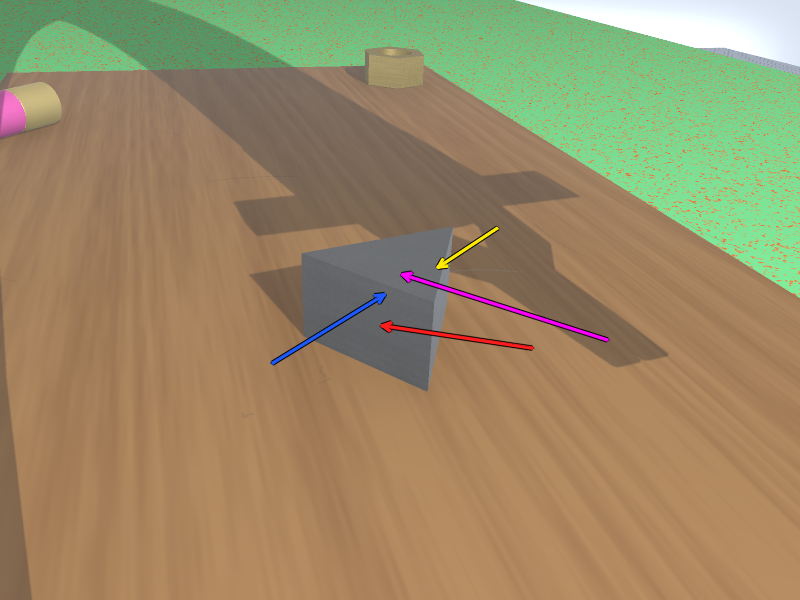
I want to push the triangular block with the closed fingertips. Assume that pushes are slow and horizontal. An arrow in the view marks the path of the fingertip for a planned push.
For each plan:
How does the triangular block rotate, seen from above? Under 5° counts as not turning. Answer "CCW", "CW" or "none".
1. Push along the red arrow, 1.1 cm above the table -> CW
